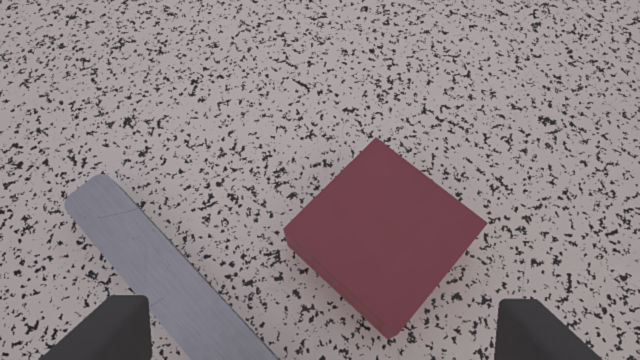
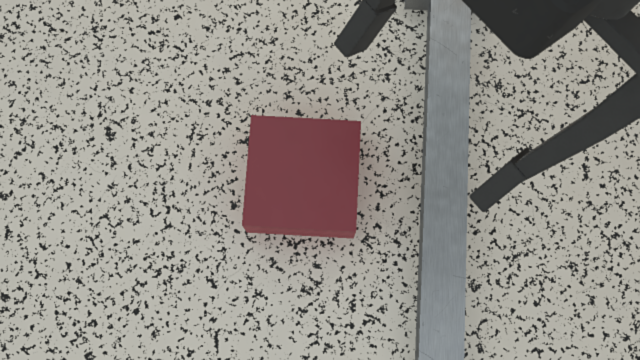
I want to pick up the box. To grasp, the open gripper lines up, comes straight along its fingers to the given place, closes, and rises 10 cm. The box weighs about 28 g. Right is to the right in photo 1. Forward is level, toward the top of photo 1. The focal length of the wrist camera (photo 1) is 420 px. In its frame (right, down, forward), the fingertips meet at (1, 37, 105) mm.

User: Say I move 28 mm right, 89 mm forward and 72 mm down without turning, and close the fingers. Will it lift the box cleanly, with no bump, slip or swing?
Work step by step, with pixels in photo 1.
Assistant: Open fingertips: (292, 151) and (466, 152)
Their height above the table: 19 mm
Way in: clear.
The fingers overlap it by 15 mm from their tips.
They meet a corner or a slope.
That's too steep for friction to hold.
Answer: No
